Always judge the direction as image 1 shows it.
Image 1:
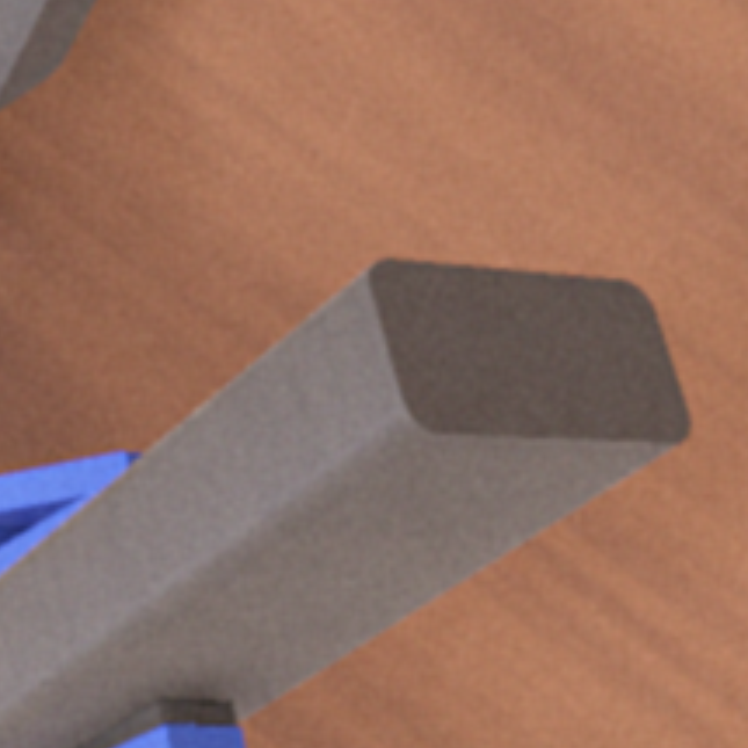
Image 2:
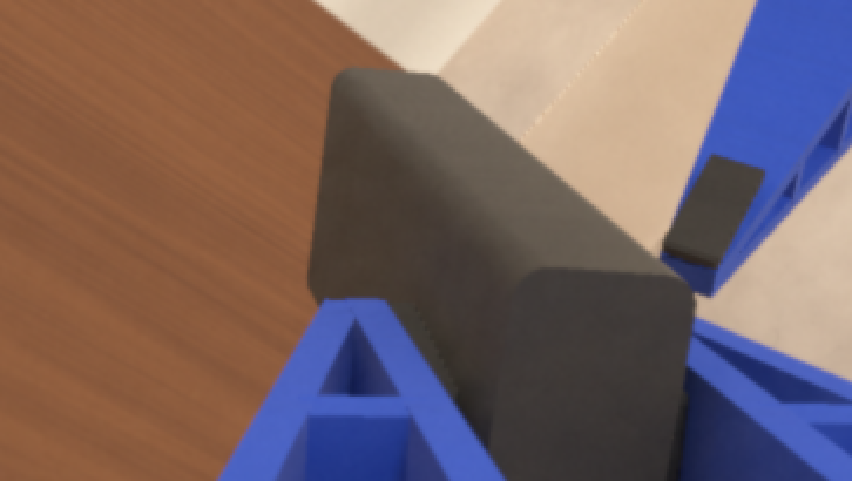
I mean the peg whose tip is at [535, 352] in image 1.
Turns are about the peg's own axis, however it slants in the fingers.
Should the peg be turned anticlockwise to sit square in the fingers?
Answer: No
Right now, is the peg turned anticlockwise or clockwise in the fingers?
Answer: Anticlockwise
